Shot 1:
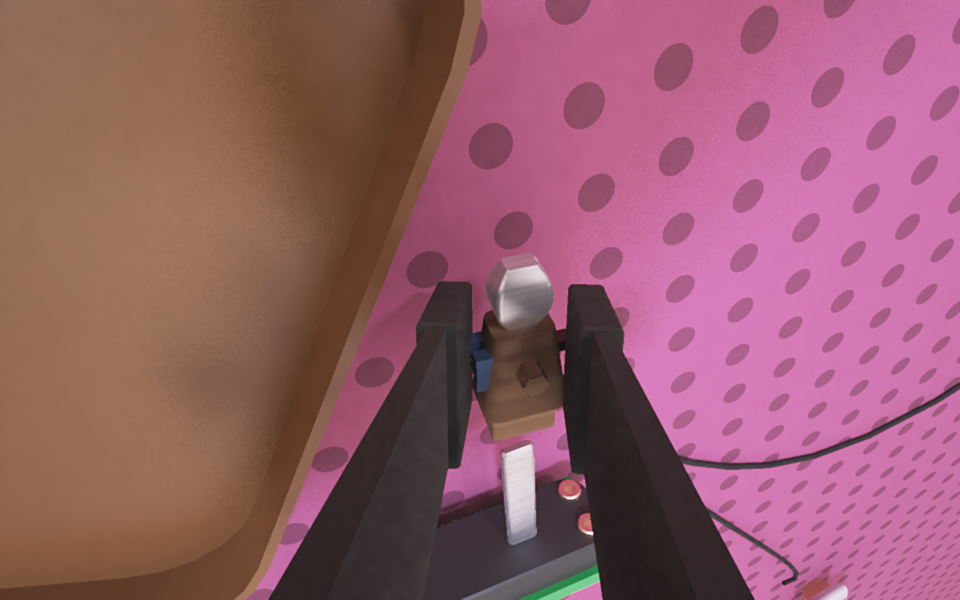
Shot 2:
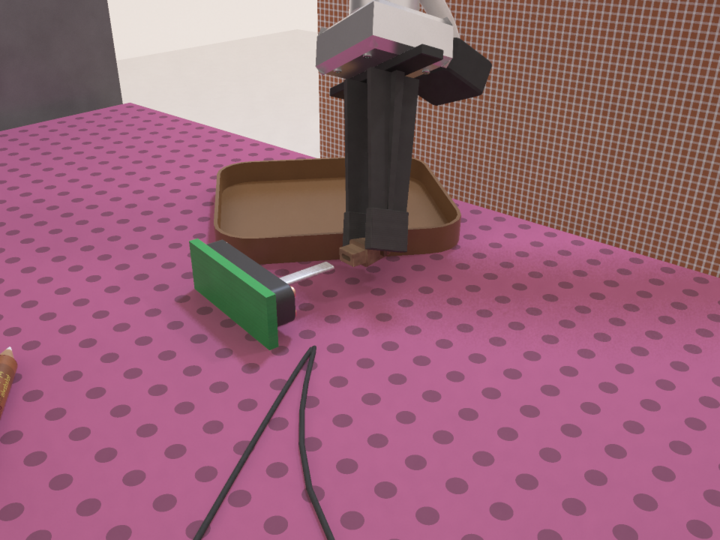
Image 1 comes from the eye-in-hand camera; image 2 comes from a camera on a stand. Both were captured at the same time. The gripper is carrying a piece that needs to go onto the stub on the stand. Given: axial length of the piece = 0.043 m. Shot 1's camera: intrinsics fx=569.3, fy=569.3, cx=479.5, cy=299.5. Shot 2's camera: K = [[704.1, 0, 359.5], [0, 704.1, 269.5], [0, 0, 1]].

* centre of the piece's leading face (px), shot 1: (518, 420)
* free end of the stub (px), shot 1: (516, 446)
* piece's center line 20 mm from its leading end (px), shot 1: (518, 355)
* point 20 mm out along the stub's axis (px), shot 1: (513, 389)
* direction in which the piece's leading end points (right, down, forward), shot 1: [0.04, 0.79, 0.61]
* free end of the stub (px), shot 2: (330, 265)
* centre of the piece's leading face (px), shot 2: (346, 257)
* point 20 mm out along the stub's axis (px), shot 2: (357, 255)
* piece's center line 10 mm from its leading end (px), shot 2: (359, 252)
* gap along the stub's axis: 11.5 mm
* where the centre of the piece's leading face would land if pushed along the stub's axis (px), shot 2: (330, 262)
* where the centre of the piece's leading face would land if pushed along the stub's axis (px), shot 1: (520, 451)

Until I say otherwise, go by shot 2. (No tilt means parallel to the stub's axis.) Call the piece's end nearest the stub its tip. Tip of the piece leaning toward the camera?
No

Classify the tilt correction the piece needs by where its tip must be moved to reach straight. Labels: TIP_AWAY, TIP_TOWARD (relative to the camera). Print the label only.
TIP_TOWARD

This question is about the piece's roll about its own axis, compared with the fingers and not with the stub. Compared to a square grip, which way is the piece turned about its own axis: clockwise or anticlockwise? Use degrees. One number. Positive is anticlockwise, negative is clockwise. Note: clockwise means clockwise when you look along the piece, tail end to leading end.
+20

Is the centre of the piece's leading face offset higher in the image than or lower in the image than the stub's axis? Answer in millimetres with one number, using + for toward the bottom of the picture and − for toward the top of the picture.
-1.3

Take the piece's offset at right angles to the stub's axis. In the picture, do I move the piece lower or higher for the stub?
Move it lower in the picture.

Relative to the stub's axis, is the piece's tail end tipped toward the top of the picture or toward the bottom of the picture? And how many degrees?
1° down

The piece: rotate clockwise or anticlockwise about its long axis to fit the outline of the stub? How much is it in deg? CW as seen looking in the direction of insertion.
5° anticlockwise

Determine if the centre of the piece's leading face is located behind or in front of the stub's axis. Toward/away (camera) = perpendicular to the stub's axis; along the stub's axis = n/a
in front

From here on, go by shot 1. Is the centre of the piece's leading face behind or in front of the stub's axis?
in front

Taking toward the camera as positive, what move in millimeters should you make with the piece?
-1.5 mm
